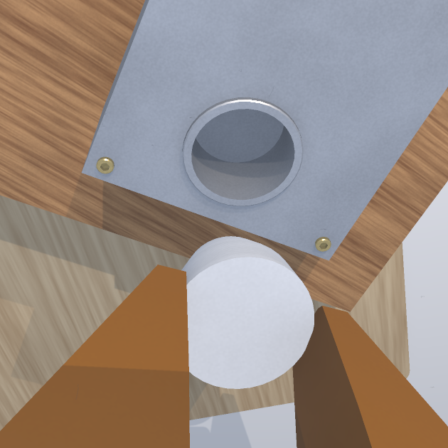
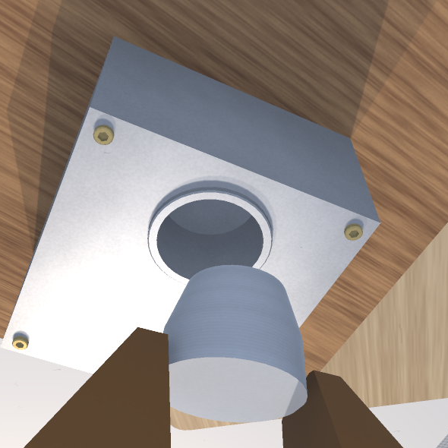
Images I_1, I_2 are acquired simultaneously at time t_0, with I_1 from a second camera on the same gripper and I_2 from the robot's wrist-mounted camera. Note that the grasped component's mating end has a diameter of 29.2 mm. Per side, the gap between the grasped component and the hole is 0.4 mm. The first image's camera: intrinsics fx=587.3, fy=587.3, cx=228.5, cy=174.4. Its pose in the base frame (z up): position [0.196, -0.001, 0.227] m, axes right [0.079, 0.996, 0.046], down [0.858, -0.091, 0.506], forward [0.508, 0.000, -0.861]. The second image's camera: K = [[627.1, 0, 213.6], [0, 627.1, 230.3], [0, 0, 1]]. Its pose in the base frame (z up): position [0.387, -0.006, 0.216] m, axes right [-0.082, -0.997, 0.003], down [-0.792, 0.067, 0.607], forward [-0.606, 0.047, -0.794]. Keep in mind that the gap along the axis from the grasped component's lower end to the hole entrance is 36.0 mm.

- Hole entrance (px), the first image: (243, 156)
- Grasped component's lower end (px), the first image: (228, 277)
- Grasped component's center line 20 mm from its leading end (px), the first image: (240, 317)
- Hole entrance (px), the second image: (210, 243)
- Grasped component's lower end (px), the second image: (236, 293)
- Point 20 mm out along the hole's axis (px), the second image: (209, 292)
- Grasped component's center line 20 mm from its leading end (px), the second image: (229, 377)
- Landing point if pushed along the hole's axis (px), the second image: (231, 200)
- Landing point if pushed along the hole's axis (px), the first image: (222, 199)
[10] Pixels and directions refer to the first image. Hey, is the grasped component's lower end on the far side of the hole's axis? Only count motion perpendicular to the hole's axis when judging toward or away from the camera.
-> Yes
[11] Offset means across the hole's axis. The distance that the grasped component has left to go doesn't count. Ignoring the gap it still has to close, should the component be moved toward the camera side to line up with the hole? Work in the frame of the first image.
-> Yes
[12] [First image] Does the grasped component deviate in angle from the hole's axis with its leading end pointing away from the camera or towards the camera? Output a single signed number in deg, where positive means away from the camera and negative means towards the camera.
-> 14
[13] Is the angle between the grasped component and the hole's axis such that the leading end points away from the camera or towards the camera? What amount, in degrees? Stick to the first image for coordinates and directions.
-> Away, 14°
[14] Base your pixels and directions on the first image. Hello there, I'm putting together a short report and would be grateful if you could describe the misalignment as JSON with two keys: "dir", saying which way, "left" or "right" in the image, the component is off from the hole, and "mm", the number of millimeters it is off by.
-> {"dir": "left", "mm": 7.2}
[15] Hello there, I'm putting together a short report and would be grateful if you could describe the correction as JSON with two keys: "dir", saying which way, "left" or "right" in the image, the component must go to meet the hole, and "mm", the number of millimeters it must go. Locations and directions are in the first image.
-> {"dir": "right", "mm": 7.2}
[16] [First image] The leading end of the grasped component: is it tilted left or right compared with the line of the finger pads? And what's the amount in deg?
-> 0°
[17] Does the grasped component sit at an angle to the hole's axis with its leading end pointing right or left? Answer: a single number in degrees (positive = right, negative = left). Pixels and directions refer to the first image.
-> -7
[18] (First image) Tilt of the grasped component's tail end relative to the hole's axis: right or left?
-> Right
